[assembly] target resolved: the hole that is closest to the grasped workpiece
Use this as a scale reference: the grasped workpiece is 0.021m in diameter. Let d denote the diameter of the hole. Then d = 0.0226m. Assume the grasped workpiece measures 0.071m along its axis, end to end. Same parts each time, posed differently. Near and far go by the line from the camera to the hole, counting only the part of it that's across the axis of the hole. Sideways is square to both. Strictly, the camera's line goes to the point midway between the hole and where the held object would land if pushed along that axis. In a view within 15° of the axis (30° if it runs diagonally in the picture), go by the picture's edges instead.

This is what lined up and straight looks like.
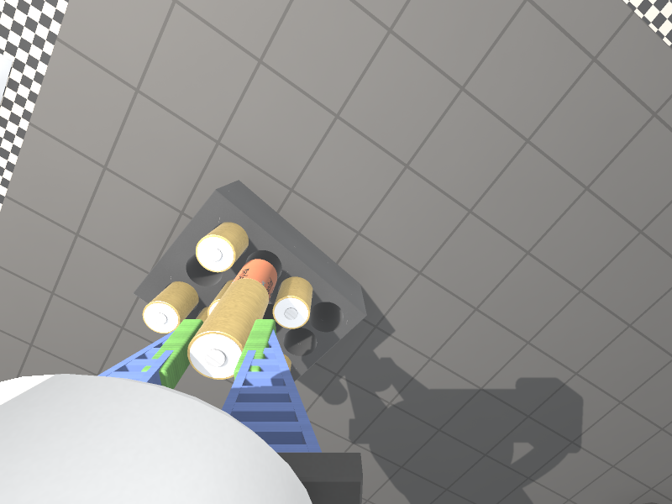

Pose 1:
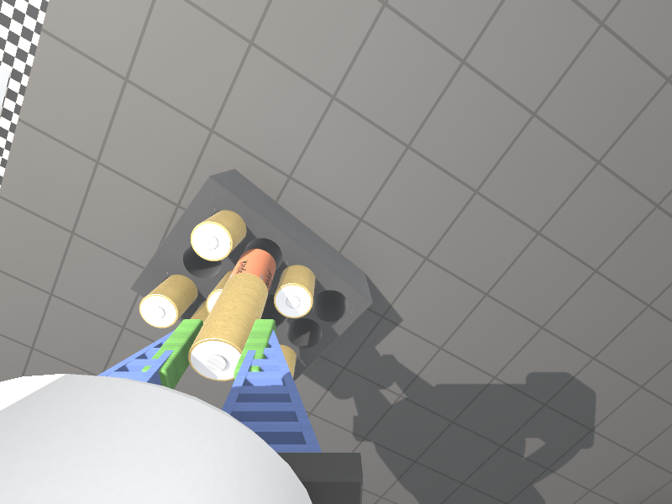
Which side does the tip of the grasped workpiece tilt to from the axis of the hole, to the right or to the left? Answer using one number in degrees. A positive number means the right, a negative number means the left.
-4

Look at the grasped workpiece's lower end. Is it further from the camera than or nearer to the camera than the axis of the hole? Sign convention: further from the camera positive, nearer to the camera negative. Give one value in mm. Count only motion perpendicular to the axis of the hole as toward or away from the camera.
+2.8

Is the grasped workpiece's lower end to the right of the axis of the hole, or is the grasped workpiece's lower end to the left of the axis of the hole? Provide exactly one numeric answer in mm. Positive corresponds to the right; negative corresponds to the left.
-0.2

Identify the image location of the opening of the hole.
[263, 256]
